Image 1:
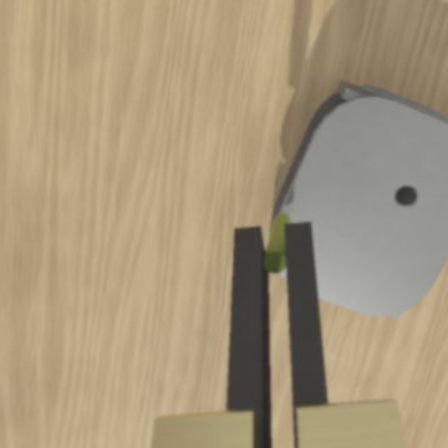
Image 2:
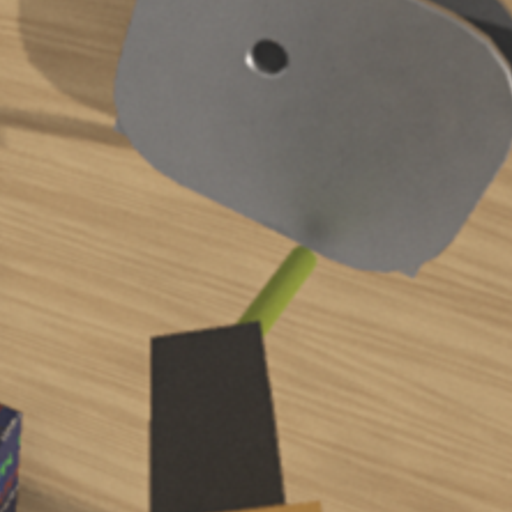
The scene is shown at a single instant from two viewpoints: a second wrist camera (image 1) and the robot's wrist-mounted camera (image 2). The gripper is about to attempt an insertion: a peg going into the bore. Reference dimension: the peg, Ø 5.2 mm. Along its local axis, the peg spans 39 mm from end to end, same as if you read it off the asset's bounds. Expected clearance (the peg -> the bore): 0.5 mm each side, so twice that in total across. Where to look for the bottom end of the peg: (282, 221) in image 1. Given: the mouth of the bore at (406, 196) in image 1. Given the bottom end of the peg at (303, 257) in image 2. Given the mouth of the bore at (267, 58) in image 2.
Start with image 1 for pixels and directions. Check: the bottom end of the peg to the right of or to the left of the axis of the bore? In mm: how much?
Left, 37 mm
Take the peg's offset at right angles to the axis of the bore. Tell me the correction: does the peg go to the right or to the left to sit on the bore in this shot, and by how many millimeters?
To the right, 37 millimeters
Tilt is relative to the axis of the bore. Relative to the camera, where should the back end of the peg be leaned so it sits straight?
Away from the camera
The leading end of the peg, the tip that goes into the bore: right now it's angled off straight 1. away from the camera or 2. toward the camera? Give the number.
1
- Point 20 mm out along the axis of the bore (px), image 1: (421, 222)
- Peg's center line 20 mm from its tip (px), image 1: (279, 240)
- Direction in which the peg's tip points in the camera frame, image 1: [0.04, -0.19, 0.98]
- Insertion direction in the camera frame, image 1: [0.01, -0.33, 0.94]
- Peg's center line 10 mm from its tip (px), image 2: (279, 291)
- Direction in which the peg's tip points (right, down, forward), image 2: [0.52, -0.67, 0.54]
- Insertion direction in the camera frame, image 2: [0.39, -0.68, 0.62]
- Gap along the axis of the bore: 4 mm
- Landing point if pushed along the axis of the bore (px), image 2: (309, 245)
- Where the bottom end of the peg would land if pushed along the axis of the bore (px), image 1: (282, 216)
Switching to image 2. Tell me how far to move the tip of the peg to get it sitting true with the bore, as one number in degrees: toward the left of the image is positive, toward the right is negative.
7.0°
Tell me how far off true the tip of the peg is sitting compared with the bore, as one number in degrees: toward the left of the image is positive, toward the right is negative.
-7.0°
